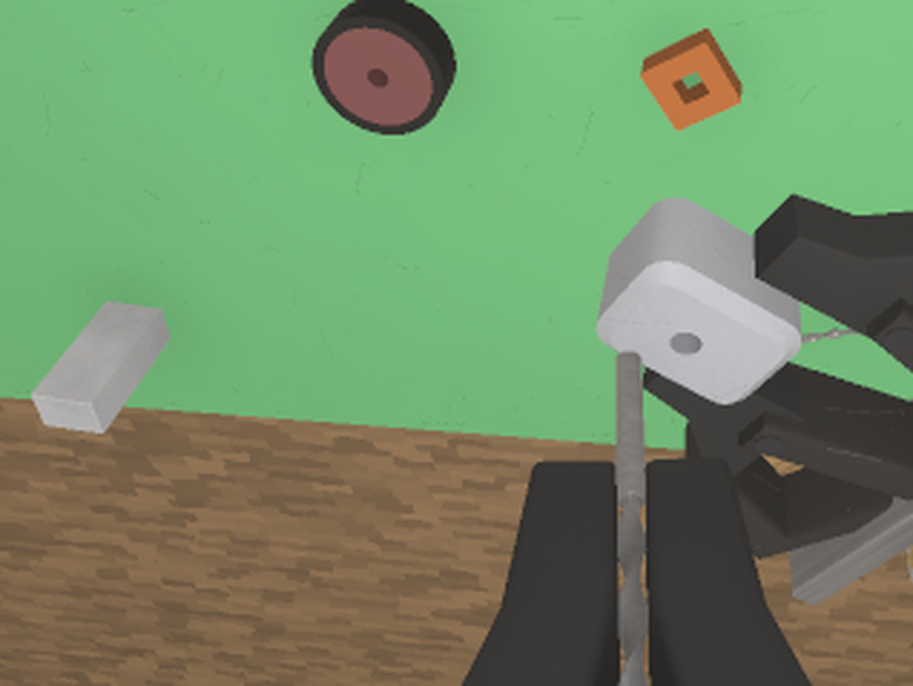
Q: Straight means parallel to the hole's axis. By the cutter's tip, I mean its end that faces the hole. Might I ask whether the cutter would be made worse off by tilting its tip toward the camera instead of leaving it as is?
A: No

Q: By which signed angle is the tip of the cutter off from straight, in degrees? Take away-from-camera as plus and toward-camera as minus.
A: +2°

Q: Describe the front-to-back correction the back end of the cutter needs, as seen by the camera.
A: Leaning away from the camera

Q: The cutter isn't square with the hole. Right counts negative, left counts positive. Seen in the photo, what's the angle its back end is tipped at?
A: -7°

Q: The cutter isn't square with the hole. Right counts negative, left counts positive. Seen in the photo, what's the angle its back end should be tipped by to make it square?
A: 7°

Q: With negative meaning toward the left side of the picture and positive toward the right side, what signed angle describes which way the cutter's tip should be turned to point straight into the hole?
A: +7°

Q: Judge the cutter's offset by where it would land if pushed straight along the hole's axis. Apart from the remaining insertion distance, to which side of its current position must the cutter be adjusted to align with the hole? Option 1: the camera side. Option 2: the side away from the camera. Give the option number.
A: 1

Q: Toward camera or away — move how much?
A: 3.8 mm toward the camera.

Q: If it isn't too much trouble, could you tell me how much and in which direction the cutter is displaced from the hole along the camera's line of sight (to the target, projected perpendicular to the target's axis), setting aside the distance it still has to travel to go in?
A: 3.8 mm away from the camera

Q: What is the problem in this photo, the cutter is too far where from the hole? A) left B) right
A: A

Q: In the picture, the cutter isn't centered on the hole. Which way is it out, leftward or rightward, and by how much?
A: Leftward, 7.5 mm

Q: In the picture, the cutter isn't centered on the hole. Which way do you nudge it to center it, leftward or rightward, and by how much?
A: Rightward, 7.5 mm
